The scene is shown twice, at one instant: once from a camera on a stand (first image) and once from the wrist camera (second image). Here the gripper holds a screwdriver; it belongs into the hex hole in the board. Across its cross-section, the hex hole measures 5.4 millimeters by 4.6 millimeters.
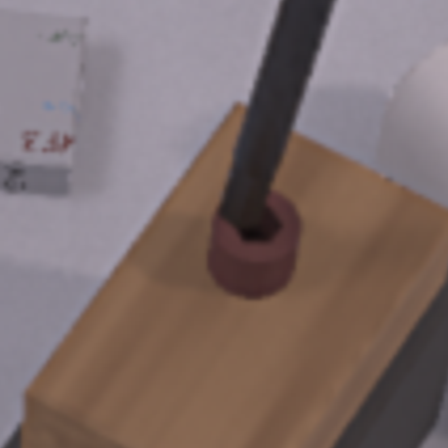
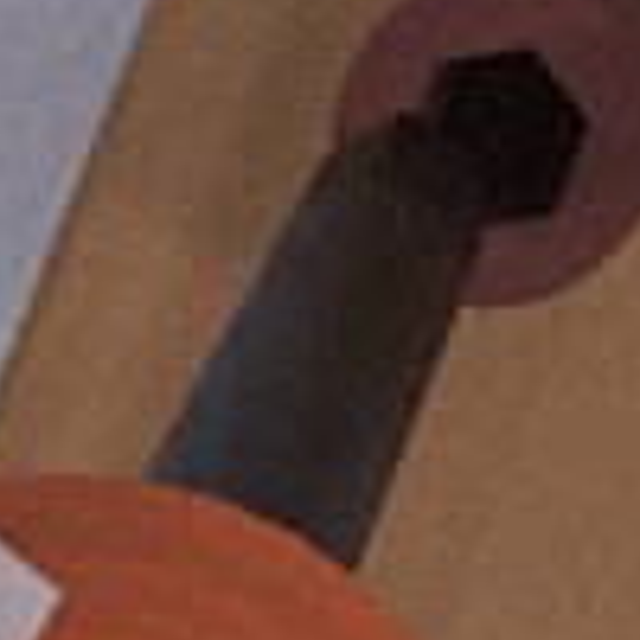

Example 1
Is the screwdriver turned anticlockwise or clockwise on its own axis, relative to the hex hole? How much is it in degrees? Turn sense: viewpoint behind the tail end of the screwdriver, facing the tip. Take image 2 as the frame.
anticlockwise, 21 degrees

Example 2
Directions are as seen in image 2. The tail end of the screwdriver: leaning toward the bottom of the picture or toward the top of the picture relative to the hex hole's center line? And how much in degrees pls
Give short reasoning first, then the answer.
Tip at (403, 201)
30 mm back along its center line: (272, 475)
If it were straight, that would be at (138, 439)
The difference has a component of 37.8 px toward the bottom of the picture
At about 47.89 px/mm, that's 37.8 / 47.89 = 0.8 mm
Its tail end leans asin(0.8 / 30) = 2° that way, so its tip points toward the top of the picture
Answer: down, 2 degrees

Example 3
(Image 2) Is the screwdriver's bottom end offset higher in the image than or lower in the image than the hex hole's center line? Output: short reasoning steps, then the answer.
Tip at (403, 201), hex hole at (495, 138)
Gap along the axis ≈ 3.4 mm
Pushed straight in, it lands at (426, 180)
Its miss has a component of 41.7 px toward the bottom of the picture
Scale that way ≈ 37.25 px/mm
Offset = 41.7 / 37.25 = 1.1 mm
Answer: lower

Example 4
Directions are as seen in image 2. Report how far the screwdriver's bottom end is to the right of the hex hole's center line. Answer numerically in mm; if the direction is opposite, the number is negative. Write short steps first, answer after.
Tip at (403, 201), hex hole at (495, 138)
Gap along the axis ≈ 3.4 mm
Pushed straight in, it lands at (426, 180)
Its miss has a component of 67.2 px to the left
Scale that way ≈ 36.05 px/mm
Offset = 67.2 / 36.05 = 1.9 mm
Answer: -1.9

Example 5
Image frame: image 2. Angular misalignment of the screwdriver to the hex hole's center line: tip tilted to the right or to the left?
left
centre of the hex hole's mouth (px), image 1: (256, 224)
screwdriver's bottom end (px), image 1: (239, 211)
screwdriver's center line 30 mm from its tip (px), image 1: (295, 40)
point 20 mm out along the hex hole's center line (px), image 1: (274, 106)
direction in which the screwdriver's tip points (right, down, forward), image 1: [-0.10, 0.43, 0.90]
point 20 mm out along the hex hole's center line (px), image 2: (350, 272)
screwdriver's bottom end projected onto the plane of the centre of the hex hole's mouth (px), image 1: (237, 230)
